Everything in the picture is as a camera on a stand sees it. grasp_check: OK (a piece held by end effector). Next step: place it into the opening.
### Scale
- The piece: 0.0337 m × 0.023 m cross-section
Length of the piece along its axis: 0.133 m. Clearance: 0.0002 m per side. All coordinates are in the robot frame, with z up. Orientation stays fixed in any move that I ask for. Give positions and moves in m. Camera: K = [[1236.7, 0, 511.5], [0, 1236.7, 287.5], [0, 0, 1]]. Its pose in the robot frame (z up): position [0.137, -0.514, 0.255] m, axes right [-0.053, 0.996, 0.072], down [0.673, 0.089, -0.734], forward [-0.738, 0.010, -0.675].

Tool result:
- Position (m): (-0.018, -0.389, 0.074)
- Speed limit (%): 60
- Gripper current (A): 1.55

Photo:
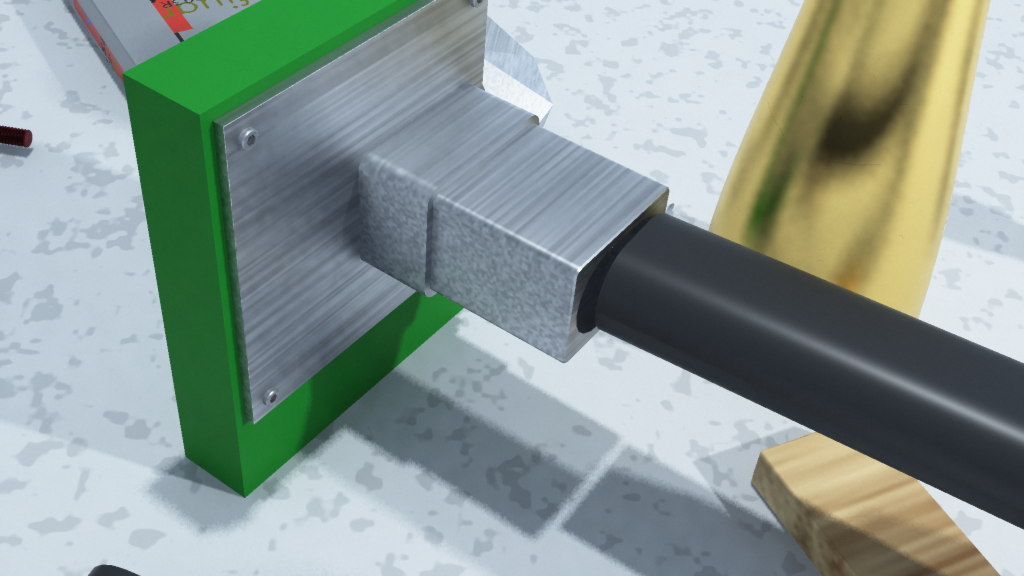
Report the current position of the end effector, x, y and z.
(-0.018, -0.389, 0.074)
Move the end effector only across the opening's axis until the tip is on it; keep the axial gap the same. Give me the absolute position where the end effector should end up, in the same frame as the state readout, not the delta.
(-0.016, -0.390, 0.073)
